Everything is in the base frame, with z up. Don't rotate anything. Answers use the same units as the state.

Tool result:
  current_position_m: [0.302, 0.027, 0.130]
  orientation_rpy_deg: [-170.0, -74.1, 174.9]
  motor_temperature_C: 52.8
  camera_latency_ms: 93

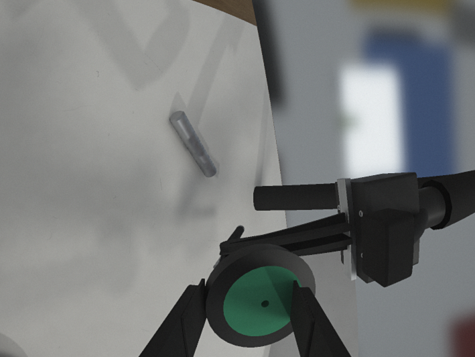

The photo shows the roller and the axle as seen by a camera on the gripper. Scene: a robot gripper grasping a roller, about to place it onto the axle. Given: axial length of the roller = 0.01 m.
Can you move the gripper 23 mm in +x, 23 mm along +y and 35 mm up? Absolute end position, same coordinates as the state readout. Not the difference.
[0.325, 0.050, 0.165]
